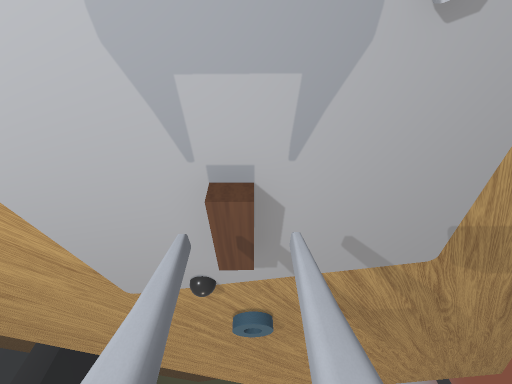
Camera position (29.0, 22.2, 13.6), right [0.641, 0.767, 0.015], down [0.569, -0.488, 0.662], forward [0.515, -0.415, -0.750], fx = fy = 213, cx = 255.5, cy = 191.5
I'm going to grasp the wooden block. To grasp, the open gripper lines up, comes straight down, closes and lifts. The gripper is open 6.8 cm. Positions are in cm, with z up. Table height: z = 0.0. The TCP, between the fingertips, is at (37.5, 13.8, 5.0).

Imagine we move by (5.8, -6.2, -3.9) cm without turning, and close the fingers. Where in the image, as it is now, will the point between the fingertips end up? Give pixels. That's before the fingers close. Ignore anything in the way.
(235, 256)

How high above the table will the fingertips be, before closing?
1.1 cm

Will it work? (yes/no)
yes

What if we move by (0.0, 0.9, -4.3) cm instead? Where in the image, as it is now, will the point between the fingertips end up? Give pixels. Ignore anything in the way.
(250, 190)

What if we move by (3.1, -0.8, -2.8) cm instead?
(258, 232)

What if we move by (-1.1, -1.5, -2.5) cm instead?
(216, 213)

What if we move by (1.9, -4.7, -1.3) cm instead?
(214, 258)
